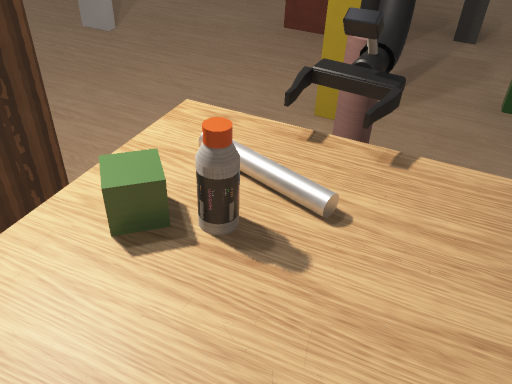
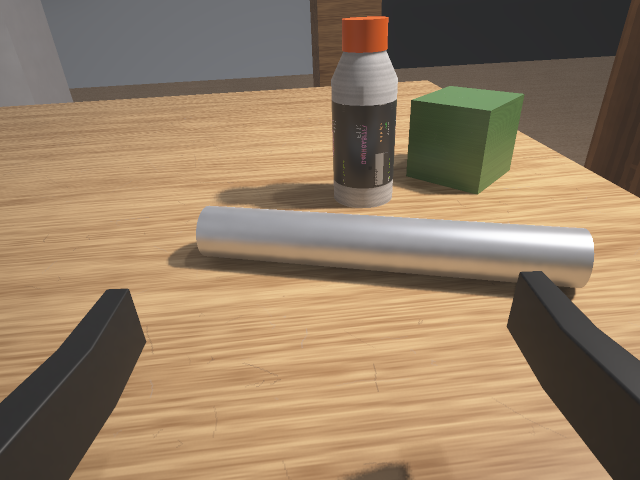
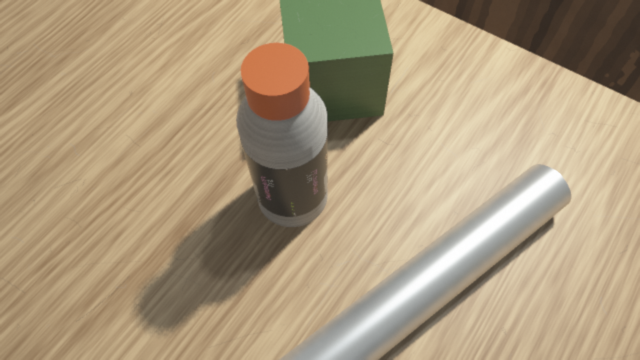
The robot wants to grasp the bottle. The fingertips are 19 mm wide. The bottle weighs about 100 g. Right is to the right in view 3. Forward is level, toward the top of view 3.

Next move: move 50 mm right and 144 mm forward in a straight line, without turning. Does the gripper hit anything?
No
